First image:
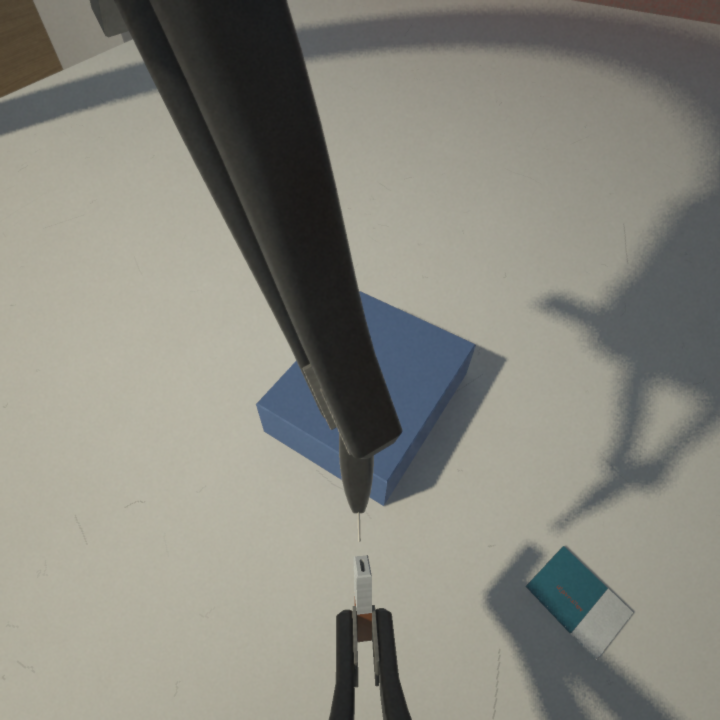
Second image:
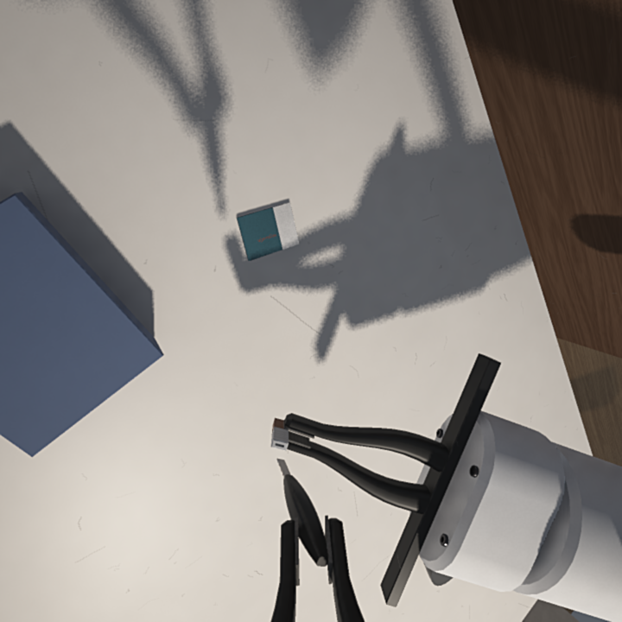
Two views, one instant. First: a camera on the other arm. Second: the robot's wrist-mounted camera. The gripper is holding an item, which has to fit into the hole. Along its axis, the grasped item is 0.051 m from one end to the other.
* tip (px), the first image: x=359, y=535
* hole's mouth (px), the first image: x=362, y=565
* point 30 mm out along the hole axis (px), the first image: x=361, y=467
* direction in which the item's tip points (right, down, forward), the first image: [0.02, 0.77, 0.64]
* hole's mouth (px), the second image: x=279, y=445
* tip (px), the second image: x=280, y=459
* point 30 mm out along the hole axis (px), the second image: x=278, y=483
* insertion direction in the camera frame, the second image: [-0.06, -0.12, 0.99]
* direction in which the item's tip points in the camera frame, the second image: [-0.30, -0.22, 0.93]
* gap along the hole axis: 10.7 mm
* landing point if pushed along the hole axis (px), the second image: x=280, y=447
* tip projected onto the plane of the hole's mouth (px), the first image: x=359, y=568

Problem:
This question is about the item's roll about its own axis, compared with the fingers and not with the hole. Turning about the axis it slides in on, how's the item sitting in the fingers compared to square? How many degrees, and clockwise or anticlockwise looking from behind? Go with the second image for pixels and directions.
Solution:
25 degrees clockwise

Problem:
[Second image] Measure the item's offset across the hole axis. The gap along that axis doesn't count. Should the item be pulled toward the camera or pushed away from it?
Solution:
pulled

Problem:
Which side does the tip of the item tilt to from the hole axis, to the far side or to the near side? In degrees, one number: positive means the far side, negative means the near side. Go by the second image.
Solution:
-6

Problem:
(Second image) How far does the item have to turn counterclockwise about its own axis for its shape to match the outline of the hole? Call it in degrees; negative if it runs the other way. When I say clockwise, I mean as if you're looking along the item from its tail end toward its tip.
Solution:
6

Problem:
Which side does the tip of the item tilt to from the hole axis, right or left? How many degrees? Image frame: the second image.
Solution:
left, 15°

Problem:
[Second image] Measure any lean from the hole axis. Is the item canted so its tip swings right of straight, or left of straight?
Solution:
Left
